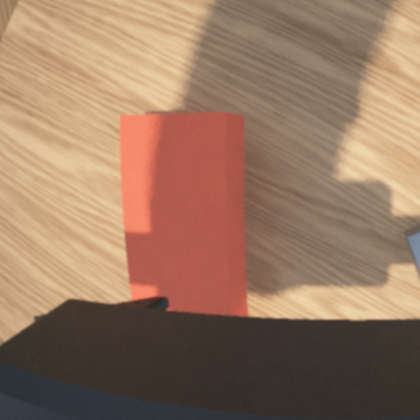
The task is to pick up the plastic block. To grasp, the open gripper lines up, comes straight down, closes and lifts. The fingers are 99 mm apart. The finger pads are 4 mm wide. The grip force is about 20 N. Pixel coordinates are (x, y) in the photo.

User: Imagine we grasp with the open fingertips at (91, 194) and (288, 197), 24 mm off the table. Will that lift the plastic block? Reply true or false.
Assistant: true
